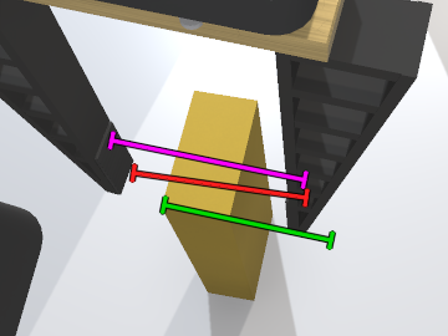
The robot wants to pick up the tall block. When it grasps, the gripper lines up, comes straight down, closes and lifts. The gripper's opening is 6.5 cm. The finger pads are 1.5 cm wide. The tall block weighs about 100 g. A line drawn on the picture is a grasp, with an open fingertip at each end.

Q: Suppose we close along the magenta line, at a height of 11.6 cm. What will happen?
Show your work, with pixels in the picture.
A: Open fingertips: (111, 140) and (304, 179)
Way in: clear.
Between the pads: nothing. They close 0.7 cm short of it.
Answer: The fingers miss it, and close on air.
